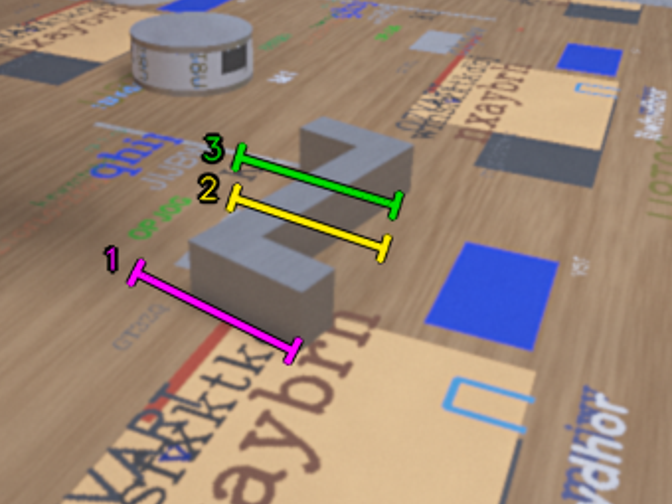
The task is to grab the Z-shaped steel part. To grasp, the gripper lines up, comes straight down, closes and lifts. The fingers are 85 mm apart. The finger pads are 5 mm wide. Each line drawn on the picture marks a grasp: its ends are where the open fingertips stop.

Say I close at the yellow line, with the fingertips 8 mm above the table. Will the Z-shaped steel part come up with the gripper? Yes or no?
Yes
